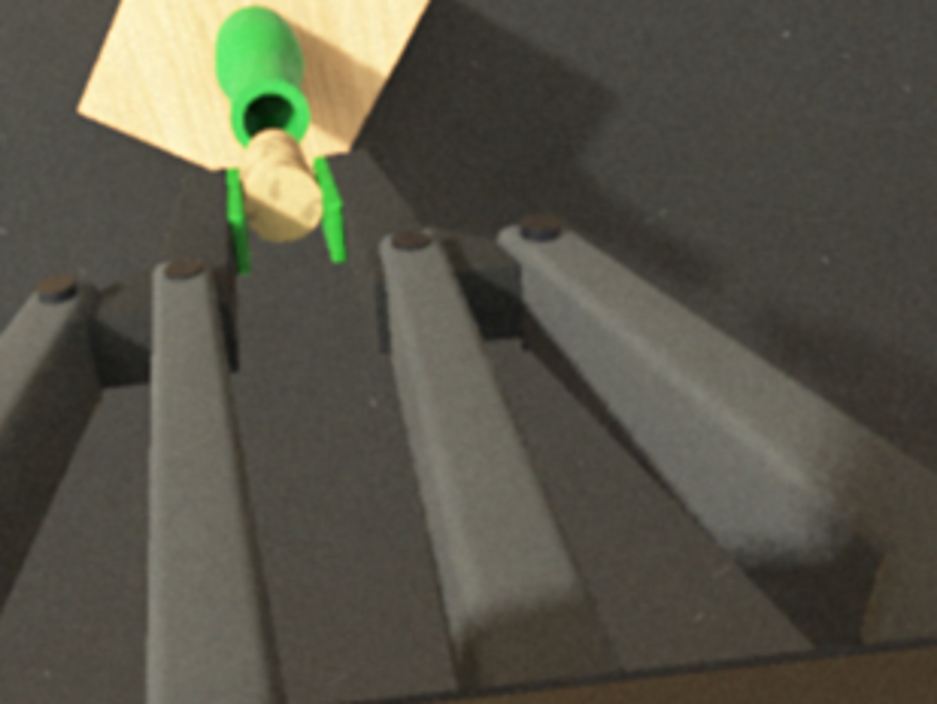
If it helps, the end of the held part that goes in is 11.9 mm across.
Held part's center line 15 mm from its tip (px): (278,184)
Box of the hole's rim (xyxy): [241, 92, 297, 146]
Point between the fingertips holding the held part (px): (278,186)
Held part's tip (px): (274,158)
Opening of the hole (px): (269,119)
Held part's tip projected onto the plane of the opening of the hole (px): (267,122)
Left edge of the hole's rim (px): (242,125)
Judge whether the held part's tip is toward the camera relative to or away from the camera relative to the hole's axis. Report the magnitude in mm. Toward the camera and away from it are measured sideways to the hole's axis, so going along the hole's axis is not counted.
0.6 mm away
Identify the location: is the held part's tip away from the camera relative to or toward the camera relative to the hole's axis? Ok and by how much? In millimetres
0.6 mm away
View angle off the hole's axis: 16 deg
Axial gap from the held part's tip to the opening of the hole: 25.1 mm
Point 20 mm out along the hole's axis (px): (275,146)
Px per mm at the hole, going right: 4.6
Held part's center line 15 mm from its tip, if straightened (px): (279,185)
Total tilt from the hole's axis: 1 deg
